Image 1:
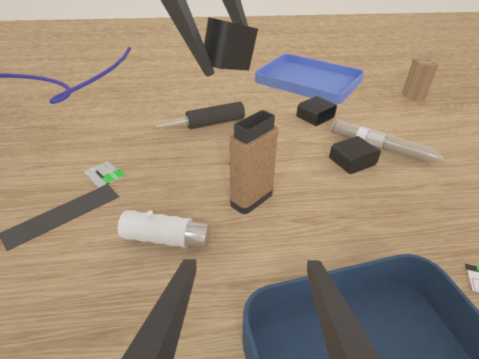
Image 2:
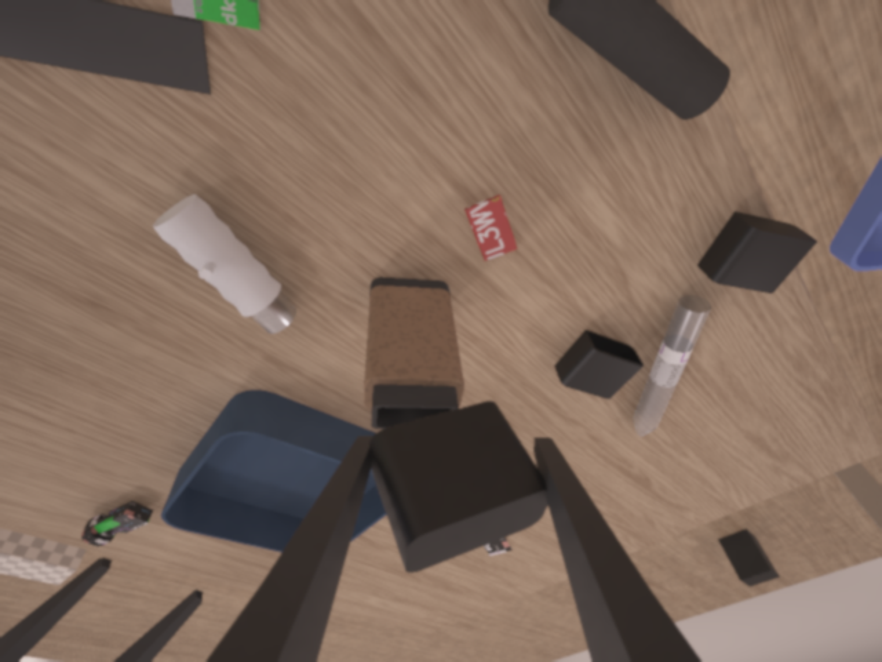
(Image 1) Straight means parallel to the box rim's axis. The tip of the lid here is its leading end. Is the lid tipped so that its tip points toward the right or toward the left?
Its tip points toward the left.
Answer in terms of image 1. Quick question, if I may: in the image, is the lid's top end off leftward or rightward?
It is off 11.6° rightward.
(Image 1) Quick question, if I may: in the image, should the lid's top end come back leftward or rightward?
It should come back 11.6° leftward.
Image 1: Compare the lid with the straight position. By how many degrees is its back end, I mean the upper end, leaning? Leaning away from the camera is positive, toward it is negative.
+13.9°
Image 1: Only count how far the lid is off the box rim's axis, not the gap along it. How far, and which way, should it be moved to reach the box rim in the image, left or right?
22 mm right
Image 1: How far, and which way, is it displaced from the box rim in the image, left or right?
22 mm left
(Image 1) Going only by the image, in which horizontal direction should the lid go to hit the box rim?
Rightward
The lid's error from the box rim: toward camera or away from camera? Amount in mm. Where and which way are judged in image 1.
Away from camera, 23 mm.
